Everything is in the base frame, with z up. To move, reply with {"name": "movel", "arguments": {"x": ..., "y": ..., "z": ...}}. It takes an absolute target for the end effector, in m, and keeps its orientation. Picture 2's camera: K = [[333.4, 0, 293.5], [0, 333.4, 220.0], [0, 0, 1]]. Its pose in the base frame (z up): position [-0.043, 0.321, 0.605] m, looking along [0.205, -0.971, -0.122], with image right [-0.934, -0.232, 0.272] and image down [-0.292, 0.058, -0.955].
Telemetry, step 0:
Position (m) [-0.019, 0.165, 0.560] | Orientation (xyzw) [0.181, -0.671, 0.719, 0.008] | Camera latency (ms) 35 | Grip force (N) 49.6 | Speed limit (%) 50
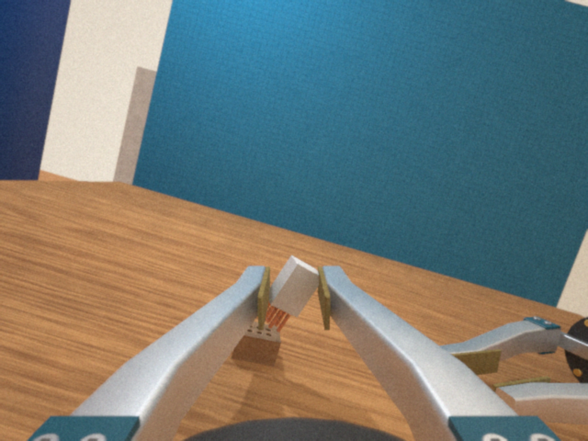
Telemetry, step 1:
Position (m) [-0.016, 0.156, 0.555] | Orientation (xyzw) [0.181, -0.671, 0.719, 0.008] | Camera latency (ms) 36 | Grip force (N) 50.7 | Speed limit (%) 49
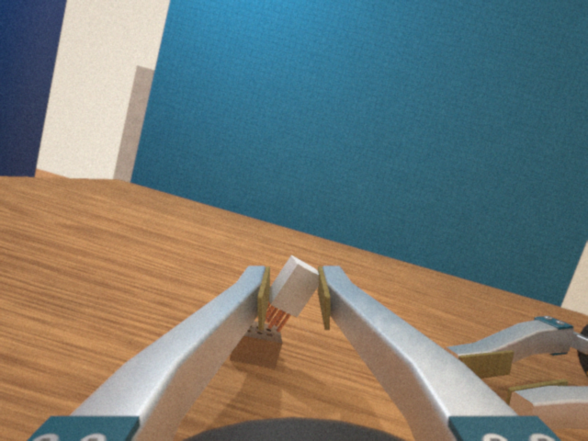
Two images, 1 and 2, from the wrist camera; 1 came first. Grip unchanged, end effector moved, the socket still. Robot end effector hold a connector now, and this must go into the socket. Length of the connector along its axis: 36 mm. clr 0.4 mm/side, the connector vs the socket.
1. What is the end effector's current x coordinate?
-0.016 m
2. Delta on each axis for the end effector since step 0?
[0.003, -0.009, -0.005]
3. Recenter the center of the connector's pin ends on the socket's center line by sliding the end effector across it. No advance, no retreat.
{"name": "movel", "arguments": {"x": -0.013, "y": 0.159, "z": 0.555}}
